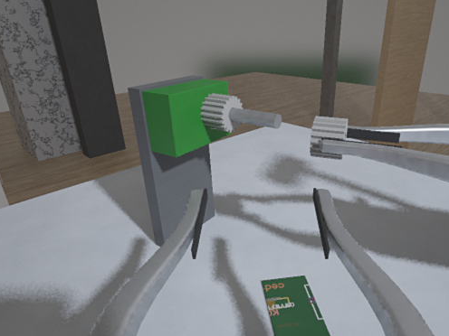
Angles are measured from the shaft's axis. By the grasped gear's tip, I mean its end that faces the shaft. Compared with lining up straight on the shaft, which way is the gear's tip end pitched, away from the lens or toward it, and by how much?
Toward the lens, 15°

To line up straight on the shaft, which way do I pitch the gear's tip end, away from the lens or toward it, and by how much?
Away from the lens, 15°

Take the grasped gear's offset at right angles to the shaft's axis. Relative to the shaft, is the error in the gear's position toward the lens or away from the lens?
Away from the lens

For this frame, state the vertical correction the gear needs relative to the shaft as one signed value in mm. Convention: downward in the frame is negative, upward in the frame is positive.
+5 mm

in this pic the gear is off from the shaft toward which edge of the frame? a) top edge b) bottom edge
b

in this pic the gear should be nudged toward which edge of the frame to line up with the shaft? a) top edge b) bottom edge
a

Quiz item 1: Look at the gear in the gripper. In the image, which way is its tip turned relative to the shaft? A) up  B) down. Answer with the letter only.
B

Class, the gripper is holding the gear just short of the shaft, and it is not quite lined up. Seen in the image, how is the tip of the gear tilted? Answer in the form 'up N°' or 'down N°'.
down 4°

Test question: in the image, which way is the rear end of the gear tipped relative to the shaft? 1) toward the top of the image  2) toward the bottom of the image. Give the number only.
1
